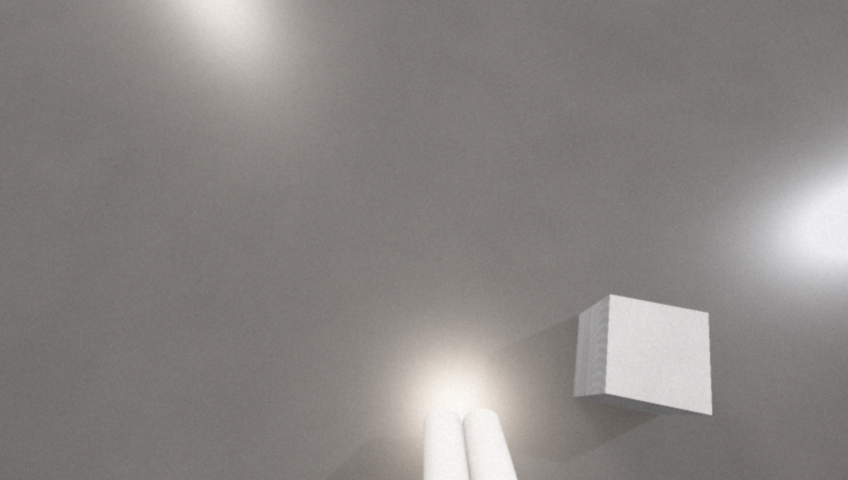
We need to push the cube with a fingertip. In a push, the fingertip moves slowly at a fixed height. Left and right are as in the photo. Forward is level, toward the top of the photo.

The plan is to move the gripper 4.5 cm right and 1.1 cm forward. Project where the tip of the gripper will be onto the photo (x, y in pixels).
(608, 381)

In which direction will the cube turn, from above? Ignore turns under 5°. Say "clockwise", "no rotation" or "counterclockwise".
counterclockwise

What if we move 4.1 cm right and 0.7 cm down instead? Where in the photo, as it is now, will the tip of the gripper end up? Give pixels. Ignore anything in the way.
(591, 421)

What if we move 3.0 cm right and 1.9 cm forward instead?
(557, 355)
